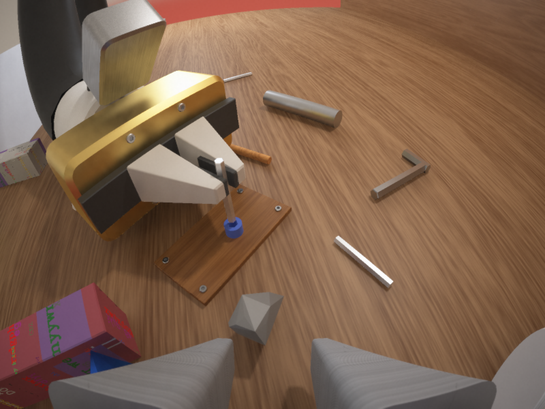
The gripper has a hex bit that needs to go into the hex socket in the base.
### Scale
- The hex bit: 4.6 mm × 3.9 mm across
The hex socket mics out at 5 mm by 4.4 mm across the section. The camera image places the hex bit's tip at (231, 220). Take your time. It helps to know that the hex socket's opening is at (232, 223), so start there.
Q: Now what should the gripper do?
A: It's lined up and straight, so guide it straight in.
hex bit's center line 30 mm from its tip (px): (222, 176)
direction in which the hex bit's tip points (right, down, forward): [0.05, 0.71, 0.71]
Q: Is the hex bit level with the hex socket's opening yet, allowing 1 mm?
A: no
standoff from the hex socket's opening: 2.7 mm
